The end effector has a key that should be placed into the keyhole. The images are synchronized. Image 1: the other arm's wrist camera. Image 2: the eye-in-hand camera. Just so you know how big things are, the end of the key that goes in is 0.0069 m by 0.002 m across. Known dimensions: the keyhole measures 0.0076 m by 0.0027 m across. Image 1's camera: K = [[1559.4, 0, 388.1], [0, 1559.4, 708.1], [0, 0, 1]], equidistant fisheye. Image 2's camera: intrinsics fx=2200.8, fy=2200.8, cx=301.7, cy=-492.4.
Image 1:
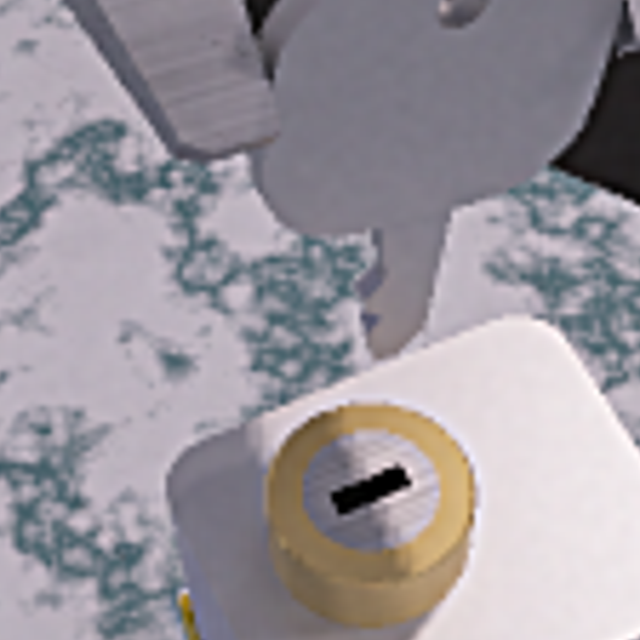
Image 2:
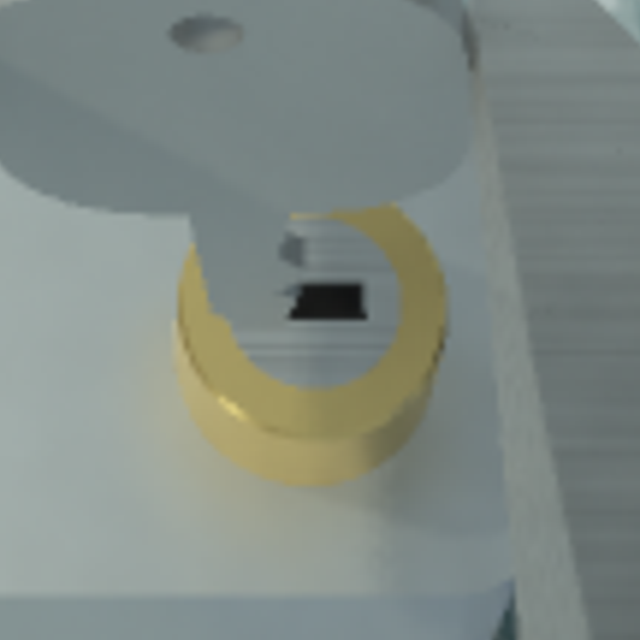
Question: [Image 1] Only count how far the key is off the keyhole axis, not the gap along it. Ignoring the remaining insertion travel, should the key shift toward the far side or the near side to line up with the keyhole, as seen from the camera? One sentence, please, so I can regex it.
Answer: It should shift toward the near side.

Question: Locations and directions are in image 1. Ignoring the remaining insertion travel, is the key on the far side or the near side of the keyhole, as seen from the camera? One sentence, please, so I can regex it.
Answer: It is on the far side.

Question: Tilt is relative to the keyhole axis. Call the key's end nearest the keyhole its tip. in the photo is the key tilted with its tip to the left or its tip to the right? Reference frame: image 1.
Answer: left

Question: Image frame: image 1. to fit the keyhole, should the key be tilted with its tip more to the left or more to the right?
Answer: right

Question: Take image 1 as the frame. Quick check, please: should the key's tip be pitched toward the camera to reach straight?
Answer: No

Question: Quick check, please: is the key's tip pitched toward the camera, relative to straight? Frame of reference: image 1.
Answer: Yes
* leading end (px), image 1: [380, 350]
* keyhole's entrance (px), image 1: [370, 490]
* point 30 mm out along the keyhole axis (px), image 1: [374, 302]
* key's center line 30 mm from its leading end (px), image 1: [429, 108]
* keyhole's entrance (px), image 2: [313, 300]
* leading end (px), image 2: [267, 315]
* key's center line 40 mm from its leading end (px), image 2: [210, 20]
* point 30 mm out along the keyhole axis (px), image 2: [341, 105]
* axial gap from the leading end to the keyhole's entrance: 12.5 mm
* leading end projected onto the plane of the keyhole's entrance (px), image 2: [260, 386]
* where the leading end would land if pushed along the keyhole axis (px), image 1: [378, 423]

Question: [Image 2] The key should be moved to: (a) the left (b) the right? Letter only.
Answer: b

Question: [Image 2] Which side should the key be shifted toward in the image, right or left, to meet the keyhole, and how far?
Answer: Right, 3.1 mm
